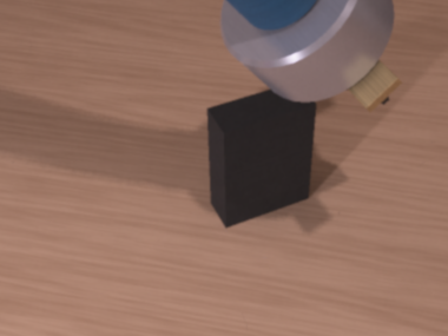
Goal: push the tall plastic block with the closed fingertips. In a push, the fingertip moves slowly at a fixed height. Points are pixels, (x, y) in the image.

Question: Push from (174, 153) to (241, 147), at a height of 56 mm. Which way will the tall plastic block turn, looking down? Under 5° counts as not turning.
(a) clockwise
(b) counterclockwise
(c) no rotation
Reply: c
